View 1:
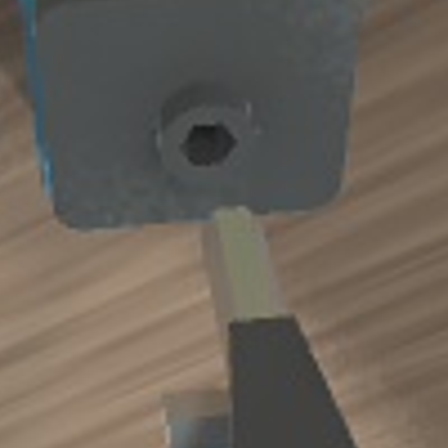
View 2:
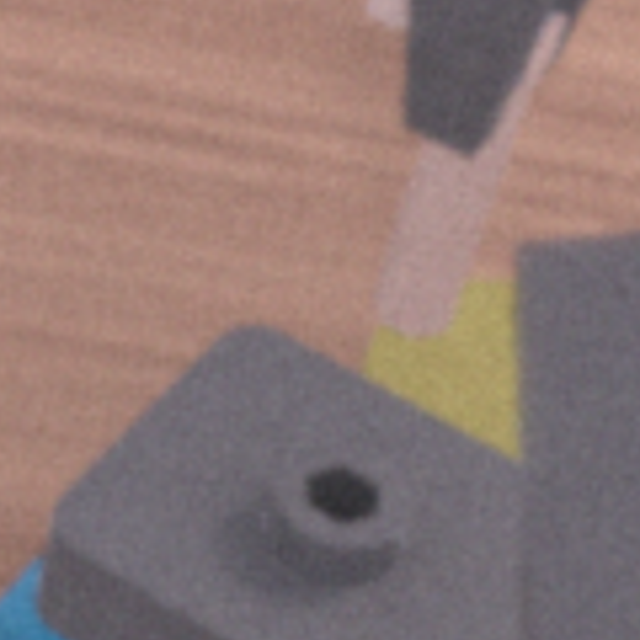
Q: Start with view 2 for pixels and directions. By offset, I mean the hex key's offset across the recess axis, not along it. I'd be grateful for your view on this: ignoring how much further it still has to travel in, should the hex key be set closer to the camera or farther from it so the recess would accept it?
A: closer

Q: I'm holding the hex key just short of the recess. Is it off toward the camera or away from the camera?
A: It's off away from the camera.

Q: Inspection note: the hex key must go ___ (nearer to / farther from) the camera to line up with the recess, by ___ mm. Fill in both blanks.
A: Nearer to, 4 mm

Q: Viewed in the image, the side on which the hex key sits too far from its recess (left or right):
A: Right

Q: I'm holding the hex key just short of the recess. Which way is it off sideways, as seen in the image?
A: Right.

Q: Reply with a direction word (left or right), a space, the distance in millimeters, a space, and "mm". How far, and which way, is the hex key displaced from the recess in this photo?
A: right 1 mm
